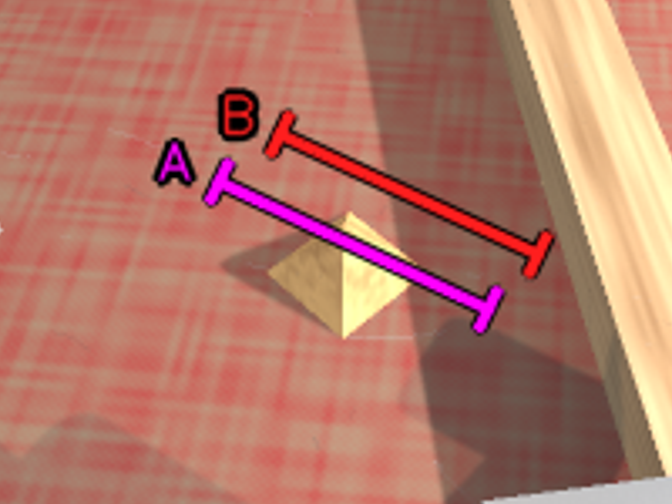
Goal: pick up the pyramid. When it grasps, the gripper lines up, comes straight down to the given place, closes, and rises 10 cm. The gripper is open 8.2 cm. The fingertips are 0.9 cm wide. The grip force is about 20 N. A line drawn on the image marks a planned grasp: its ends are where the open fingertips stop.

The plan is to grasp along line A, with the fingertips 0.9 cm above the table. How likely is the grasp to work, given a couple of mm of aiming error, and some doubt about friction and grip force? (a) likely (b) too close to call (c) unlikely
c
